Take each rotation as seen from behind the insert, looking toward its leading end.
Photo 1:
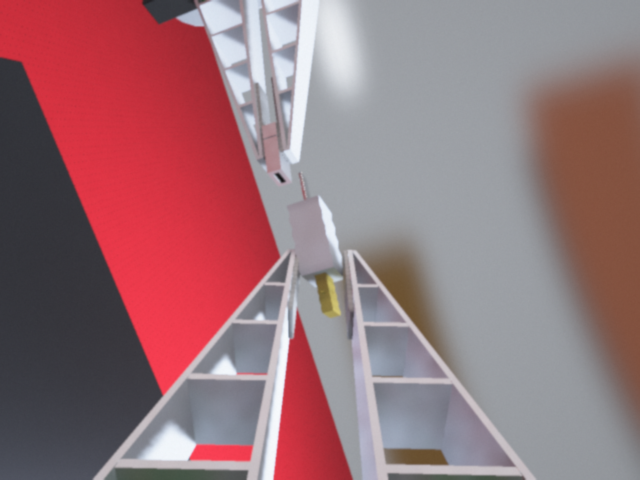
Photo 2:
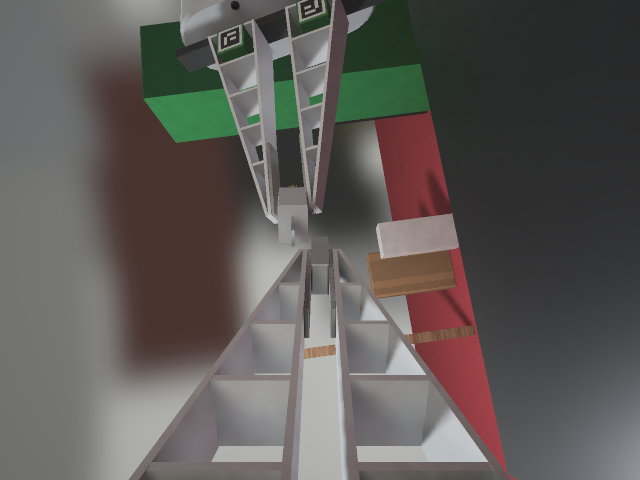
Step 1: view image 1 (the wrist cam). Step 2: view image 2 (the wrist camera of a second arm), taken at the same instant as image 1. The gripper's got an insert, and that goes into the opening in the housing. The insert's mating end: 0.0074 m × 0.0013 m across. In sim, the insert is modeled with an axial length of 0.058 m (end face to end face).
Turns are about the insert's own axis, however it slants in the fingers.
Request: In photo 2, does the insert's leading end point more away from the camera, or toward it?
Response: toward
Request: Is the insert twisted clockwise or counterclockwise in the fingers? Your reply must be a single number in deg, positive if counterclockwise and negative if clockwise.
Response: 18
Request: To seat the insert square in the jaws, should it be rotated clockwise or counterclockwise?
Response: clockwise
